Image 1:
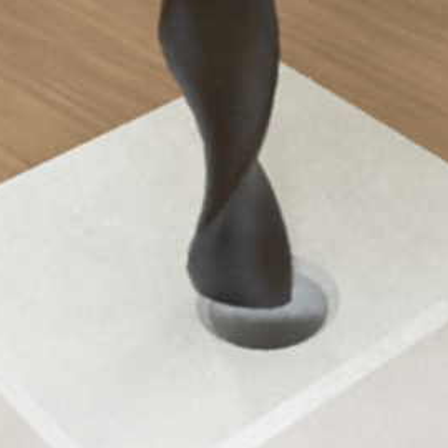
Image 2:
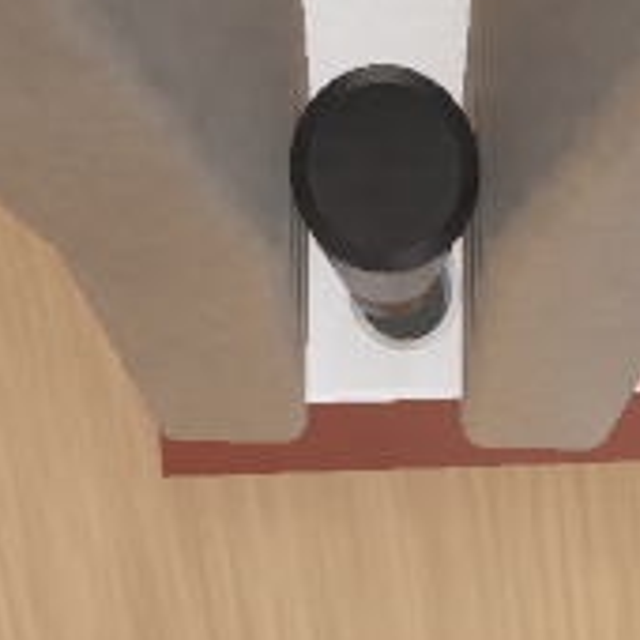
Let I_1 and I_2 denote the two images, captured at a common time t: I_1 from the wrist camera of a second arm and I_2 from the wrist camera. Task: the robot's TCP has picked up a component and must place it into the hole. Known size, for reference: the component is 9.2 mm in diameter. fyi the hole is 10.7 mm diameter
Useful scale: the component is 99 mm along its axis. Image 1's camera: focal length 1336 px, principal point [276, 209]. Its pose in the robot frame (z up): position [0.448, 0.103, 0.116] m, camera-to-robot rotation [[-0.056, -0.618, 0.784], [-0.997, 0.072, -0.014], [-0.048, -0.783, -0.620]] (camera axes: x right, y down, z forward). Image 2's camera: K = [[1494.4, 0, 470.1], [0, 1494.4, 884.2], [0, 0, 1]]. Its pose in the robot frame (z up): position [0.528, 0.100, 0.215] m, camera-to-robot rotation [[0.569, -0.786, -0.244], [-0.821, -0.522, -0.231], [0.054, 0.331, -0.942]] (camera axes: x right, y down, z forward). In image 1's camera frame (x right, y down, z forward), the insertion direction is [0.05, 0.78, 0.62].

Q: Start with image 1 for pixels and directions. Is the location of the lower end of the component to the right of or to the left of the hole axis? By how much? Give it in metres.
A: left, 0.0022 m
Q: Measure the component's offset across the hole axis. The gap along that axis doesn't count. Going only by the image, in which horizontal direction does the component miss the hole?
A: Leftward
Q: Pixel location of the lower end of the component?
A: [241, 291]
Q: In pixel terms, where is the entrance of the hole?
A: [267, 299]
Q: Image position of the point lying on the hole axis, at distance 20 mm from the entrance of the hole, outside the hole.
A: [254, 111]
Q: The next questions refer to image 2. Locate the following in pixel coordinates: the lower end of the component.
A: [388, 276]
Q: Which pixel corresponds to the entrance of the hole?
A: [404, 289]
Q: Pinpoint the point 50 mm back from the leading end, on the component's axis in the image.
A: [387, 243]
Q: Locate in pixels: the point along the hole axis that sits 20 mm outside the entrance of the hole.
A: [407, 280]
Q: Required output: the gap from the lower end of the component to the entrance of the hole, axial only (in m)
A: 0.0012 m
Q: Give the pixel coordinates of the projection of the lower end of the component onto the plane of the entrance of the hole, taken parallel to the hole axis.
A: [388, 277]
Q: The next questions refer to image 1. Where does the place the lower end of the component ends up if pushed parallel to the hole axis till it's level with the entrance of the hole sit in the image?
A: [242, 301]
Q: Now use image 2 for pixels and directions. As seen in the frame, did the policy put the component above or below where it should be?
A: Above
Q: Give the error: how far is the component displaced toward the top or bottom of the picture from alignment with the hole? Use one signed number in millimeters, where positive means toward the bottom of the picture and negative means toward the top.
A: -1.3 mm
